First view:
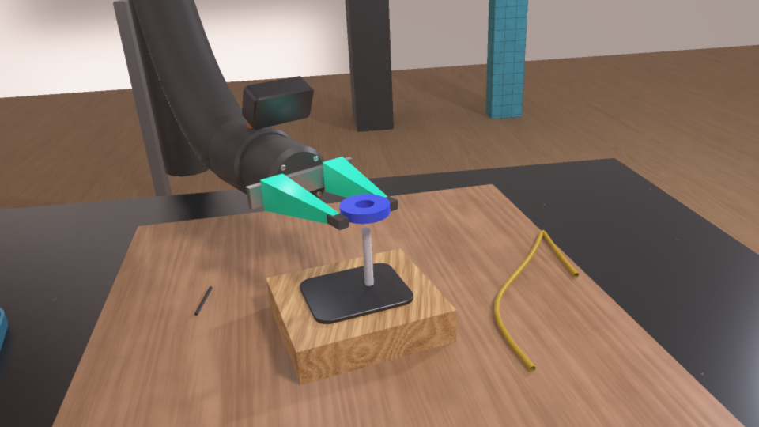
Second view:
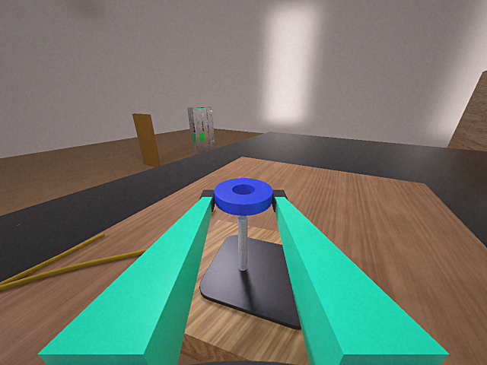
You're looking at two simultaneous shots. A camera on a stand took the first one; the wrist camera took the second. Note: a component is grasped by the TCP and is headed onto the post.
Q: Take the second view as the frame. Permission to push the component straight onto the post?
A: Yes. It's lined up and straight, so push it straight on.
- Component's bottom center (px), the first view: (365, 213)
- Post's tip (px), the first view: (365, 229)
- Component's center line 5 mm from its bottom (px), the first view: (364, 207)
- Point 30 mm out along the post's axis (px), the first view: (363, 194)
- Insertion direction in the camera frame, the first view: [0.05, 0.91, 0.42]
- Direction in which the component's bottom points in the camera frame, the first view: [0.05, 0.91, 0.42]
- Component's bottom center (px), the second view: (243, 199)
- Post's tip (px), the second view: (242, 217)
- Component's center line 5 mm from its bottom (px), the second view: (243, 193)
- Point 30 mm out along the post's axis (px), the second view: (242, 179)
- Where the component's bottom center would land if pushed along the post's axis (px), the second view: (243, 216)
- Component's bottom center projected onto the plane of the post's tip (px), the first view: (366, 229)
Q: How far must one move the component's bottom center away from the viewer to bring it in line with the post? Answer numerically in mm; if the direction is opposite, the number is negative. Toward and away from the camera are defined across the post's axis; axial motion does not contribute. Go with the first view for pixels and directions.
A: +1
